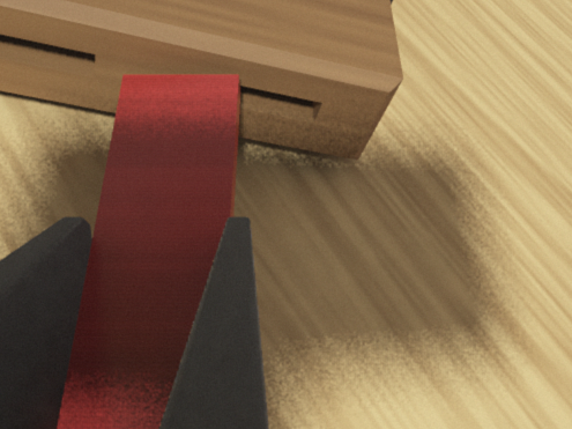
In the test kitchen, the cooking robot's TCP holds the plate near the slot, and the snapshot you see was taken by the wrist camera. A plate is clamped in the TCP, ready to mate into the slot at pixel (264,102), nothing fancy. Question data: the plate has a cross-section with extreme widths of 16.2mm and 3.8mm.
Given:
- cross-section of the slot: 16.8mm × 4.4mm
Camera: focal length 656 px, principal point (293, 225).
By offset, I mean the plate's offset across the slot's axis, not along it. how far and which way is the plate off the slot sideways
12.1 mm left

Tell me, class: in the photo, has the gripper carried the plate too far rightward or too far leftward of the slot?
It has carried it too far leftward.

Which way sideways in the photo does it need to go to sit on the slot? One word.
right

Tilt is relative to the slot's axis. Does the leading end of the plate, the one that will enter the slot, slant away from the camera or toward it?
toward

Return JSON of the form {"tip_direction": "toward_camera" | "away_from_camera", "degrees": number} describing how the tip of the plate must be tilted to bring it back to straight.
{"tip_direction": "away_from_camera", "degrees": 5}

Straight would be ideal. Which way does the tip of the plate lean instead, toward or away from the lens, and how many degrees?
Toward the lens, 5°

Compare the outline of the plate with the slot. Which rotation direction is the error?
Counterclockwise

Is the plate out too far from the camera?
No

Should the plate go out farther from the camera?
Yes
